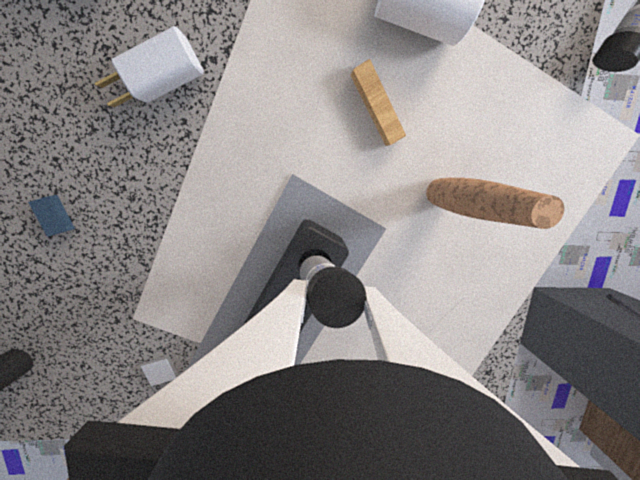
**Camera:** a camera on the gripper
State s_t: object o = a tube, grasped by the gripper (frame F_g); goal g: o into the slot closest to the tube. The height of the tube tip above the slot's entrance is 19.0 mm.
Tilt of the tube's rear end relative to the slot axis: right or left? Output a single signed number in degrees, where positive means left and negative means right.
-7.6
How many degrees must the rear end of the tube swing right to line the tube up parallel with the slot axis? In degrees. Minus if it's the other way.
-7.6
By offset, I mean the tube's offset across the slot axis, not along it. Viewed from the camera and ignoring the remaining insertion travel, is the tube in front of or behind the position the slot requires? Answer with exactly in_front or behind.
in_front
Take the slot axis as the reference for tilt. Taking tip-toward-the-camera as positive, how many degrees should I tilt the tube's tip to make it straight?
8.8 degrees
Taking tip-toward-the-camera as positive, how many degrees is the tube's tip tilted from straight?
-8.8 degrees
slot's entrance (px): (315, 264)
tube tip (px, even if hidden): (315, 271)
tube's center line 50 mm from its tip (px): (333, 293)
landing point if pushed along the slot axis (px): (314, 261)
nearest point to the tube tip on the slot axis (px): (316, 275)
